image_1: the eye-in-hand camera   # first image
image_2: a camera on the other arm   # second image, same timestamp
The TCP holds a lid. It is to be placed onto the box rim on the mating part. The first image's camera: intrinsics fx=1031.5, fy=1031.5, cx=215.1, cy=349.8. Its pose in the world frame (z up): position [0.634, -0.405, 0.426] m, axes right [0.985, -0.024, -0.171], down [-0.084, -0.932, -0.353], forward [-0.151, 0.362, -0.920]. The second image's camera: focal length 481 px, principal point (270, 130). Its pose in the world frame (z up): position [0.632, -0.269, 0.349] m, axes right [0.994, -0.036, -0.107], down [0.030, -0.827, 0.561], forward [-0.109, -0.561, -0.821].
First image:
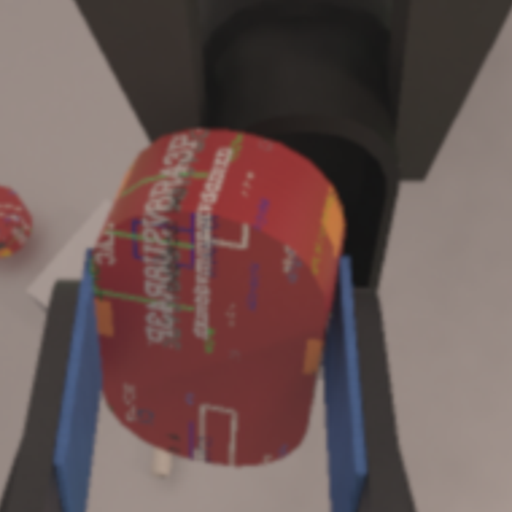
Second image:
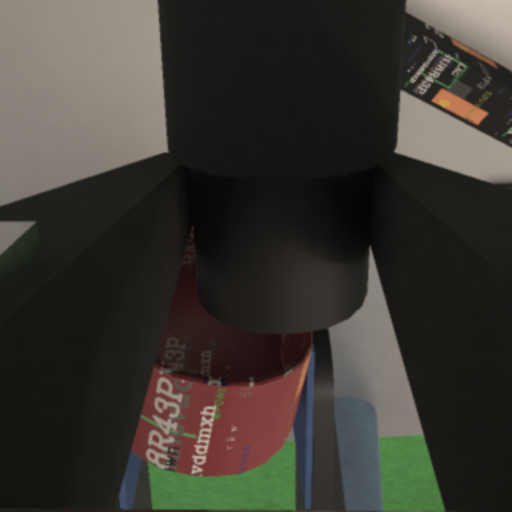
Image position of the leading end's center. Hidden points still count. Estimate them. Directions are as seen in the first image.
(229, 274)
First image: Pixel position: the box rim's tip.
(296, 246)
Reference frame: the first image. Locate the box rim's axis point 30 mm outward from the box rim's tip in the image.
(302, 408)
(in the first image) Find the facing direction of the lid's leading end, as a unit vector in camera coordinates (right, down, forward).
[0.22, -0.75, 0.63]
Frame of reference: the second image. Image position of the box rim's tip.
(275, 245)
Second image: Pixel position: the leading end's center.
(221, 275)
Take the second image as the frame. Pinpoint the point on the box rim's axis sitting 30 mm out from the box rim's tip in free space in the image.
(275, 382)
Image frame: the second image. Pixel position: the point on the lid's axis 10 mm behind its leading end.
(212, 321)
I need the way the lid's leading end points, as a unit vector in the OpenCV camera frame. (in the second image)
[0.19, -0.95, -0.25]
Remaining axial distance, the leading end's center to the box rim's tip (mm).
5.8 mm
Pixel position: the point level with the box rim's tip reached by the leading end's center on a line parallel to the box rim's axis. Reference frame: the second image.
(220, 247)
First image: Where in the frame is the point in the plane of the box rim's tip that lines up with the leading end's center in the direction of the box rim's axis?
(229, 246)
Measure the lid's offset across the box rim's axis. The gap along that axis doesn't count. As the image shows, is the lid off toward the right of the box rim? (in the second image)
No
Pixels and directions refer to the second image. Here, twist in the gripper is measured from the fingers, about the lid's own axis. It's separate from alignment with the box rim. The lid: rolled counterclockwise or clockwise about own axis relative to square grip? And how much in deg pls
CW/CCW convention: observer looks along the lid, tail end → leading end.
0.0°
